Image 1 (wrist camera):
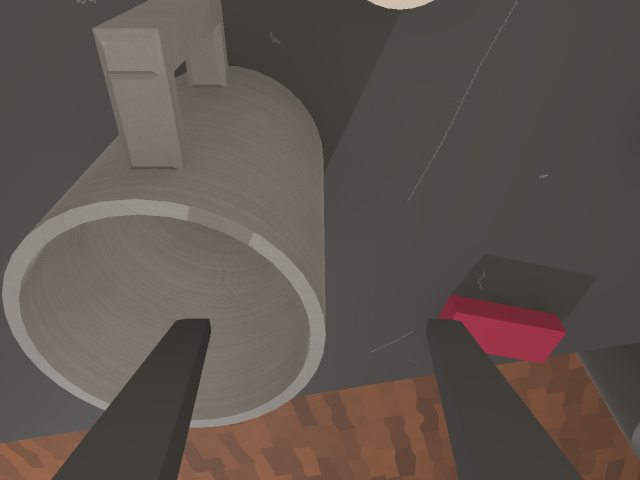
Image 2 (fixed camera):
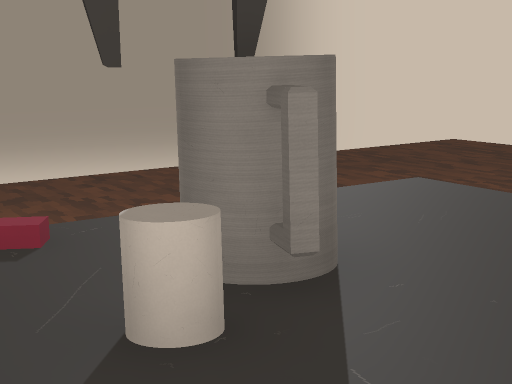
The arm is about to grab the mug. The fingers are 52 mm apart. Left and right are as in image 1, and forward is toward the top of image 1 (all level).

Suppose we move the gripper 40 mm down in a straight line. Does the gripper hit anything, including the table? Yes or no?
No
